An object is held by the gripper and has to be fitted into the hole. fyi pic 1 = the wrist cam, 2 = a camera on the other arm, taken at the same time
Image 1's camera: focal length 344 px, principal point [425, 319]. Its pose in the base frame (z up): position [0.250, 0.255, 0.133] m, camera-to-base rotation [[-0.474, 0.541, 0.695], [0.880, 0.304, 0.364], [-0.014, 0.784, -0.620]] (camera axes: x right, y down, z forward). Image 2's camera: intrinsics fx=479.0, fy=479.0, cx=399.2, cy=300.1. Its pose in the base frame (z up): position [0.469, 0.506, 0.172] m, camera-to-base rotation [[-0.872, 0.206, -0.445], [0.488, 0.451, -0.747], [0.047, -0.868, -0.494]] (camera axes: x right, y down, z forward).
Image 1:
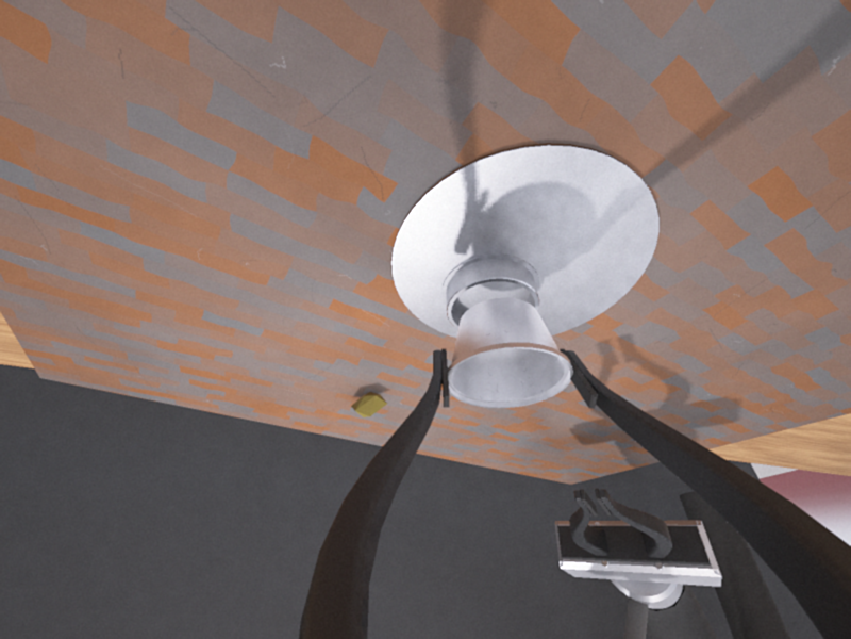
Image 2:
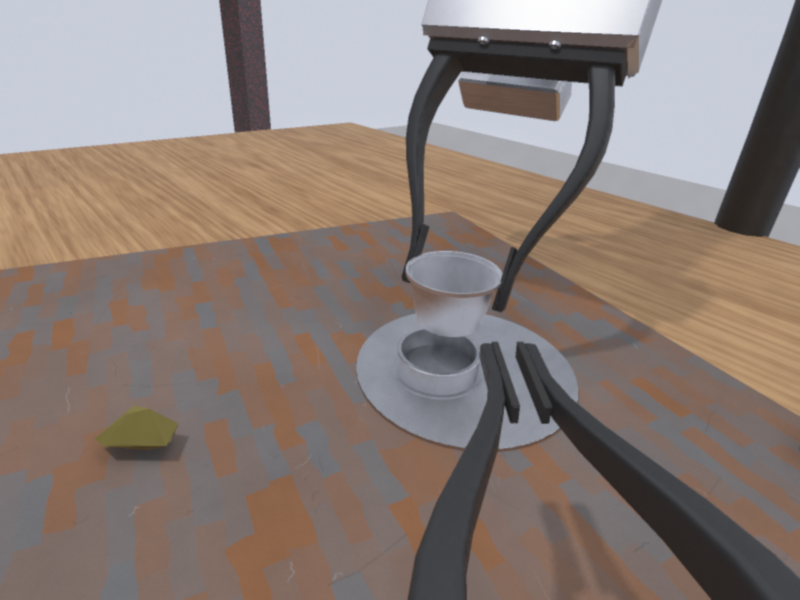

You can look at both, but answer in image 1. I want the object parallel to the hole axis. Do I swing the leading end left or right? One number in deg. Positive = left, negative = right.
0
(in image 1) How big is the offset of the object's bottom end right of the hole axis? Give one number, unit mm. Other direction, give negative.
1.9
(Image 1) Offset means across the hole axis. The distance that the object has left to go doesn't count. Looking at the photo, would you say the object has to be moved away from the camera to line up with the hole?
Yes
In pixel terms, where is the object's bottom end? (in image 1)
[498, 323]
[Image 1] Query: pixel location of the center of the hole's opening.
[492, 310]
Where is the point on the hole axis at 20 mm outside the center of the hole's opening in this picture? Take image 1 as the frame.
[497, 345]
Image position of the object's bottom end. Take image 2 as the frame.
[448, 318]
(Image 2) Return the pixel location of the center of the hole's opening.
[438, 349]
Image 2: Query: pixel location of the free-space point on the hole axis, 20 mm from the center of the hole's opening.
[442, 316]
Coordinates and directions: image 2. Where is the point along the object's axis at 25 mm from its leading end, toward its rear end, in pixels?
[453, 275]
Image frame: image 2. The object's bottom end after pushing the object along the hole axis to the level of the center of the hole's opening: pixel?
[446, 341]
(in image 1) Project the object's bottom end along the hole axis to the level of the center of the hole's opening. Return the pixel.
[494, 299]
